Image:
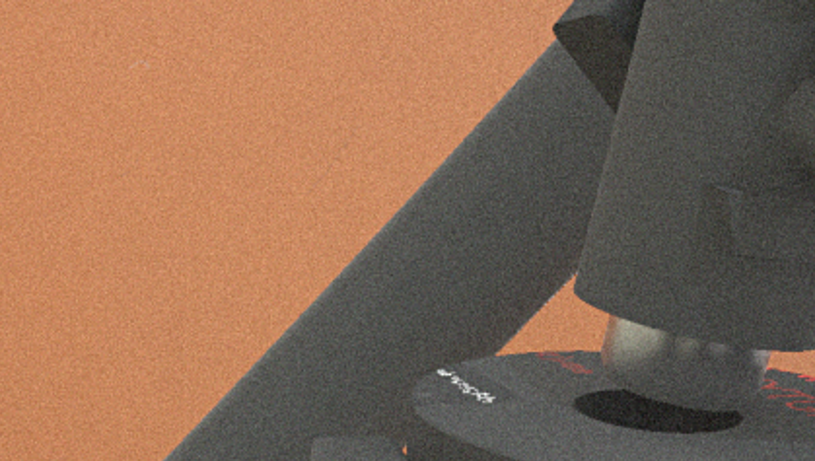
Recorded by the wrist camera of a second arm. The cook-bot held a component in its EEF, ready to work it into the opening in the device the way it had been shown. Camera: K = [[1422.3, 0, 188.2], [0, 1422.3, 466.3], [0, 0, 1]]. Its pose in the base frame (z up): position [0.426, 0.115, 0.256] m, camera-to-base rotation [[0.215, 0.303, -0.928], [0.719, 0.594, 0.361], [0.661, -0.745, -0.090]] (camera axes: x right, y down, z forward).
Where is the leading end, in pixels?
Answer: (673, 388)
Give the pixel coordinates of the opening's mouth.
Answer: (656, 410)
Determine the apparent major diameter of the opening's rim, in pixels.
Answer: 170
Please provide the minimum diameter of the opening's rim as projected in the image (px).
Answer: 41
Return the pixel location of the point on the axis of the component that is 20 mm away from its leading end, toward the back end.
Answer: (737, 165)
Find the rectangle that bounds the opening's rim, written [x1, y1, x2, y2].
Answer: [572, 389, 742, 433]
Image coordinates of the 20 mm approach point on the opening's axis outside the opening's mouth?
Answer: (683, 182)
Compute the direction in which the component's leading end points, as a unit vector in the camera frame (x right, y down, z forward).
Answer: [-0.15, 0.93, 0.34]
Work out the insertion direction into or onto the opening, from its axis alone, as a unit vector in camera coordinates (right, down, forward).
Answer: [-0.02, 0.95, 0.31]
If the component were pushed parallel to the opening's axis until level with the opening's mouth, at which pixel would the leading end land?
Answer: (671, 405)
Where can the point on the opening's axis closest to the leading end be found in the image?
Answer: (658, 392)
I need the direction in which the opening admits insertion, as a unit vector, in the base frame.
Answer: [0.00, 0.67, -0.75]
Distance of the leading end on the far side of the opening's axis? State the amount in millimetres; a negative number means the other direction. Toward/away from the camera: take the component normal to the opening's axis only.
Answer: 2
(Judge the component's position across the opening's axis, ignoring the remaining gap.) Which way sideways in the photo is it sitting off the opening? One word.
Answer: right
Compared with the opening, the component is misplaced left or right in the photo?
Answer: Right
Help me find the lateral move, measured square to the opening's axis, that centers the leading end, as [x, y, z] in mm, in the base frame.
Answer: [1.2, -1.7, -1.5]
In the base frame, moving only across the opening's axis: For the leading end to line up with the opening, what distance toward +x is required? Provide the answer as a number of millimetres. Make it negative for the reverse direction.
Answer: 1
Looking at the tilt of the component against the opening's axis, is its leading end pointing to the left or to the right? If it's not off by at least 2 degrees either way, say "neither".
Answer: left
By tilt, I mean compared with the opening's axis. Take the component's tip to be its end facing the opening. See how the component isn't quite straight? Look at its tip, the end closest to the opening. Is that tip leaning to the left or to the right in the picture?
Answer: Left
